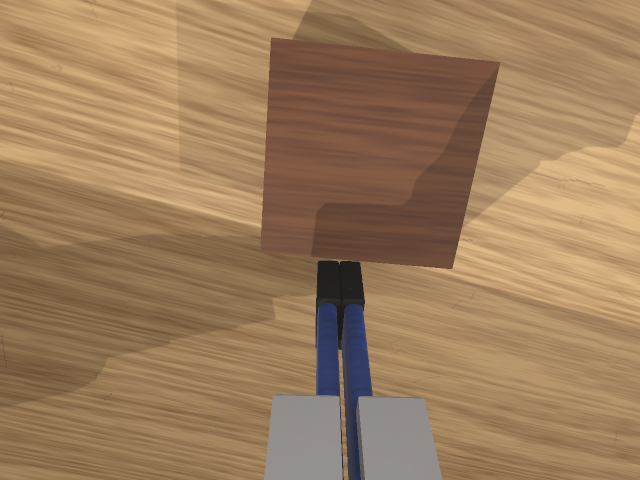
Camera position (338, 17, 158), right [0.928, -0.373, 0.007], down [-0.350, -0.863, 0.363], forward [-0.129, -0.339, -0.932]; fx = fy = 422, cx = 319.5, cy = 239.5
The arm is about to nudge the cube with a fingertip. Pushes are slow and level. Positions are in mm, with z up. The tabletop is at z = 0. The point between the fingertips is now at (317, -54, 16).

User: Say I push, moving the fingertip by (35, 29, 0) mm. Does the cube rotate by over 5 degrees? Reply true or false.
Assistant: true

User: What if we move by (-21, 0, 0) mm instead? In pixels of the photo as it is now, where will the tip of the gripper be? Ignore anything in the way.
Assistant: (285, 304)

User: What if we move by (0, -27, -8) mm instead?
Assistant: (359, 330)
